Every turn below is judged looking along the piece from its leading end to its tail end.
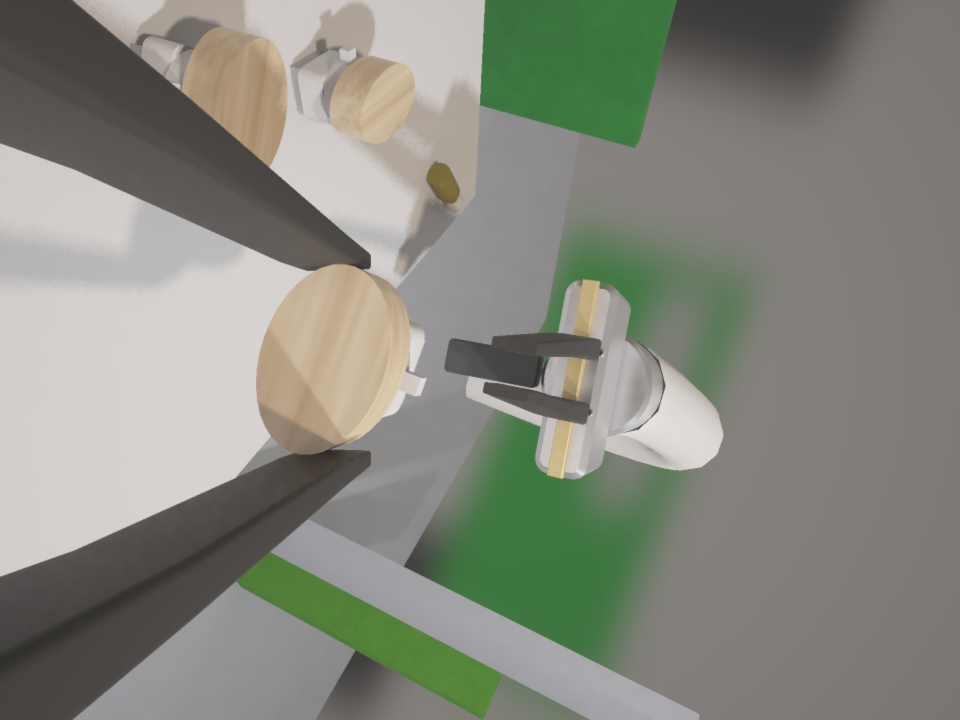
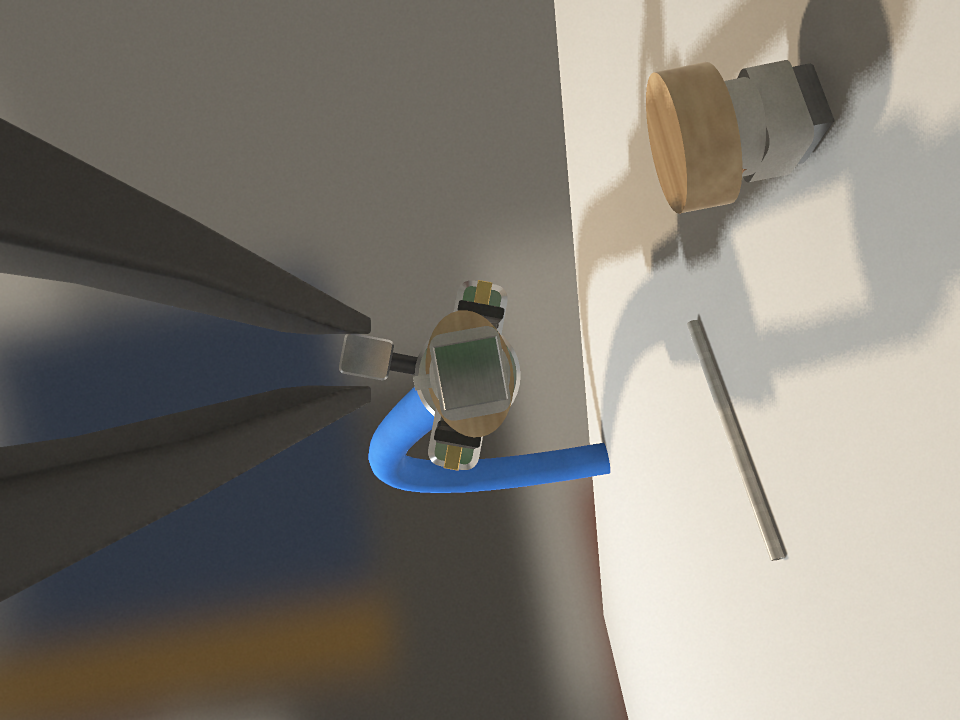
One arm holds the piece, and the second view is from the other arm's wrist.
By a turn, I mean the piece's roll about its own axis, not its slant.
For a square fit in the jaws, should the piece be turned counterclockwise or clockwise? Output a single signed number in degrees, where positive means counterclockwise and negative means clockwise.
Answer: -21
